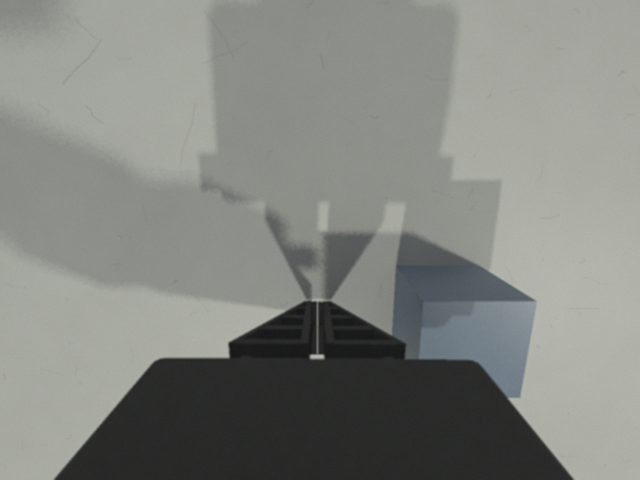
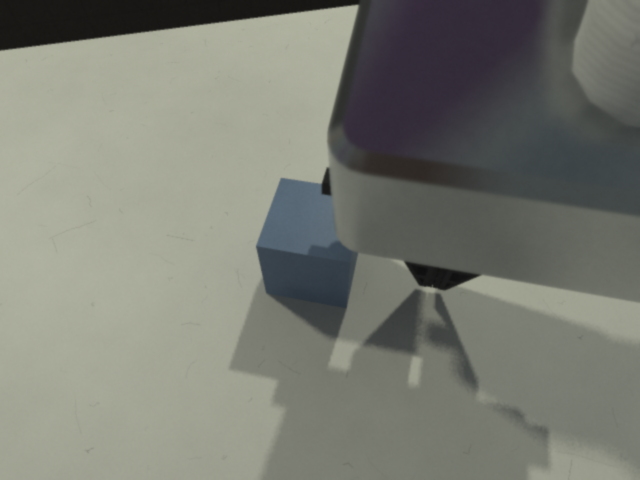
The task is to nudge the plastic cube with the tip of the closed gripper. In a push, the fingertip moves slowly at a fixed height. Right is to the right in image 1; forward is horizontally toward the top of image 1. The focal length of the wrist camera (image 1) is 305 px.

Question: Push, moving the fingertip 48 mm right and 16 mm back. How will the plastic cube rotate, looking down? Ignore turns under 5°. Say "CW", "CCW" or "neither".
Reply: CCW
